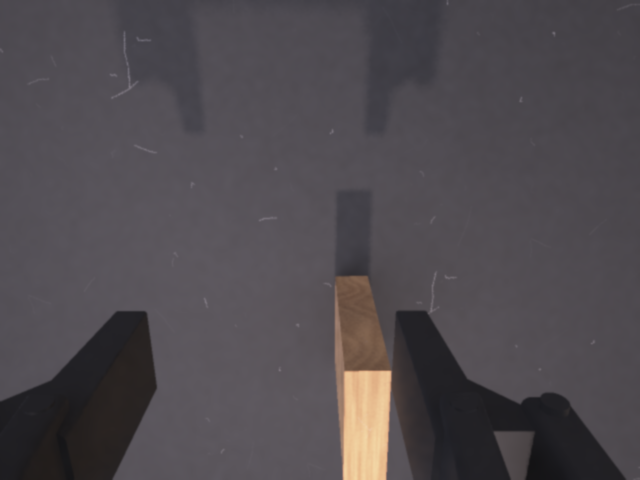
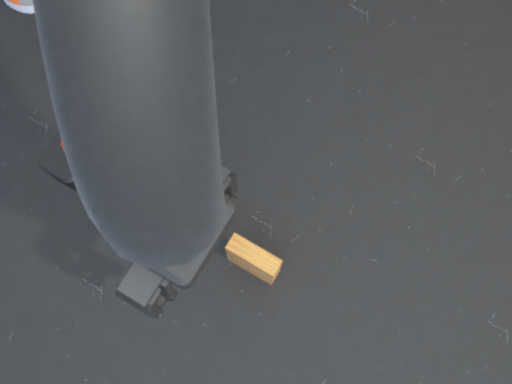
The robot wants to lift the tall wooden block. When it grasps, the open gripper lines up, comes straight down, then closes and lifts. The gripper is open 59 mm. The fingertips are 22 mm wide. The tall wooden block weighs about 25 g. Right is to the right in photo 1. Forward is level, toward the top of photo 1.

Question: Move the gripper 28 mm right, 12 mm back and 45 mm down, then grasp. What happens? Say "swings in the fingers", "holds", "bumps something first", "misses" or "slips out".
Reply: holds

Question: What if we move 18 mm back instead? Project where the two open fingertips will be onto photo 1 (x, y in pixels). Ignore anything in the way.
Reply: (160, 411) and (389, 410)

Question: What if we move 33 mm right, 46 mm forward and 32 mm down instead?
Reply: (290, 139) and (504, 140)
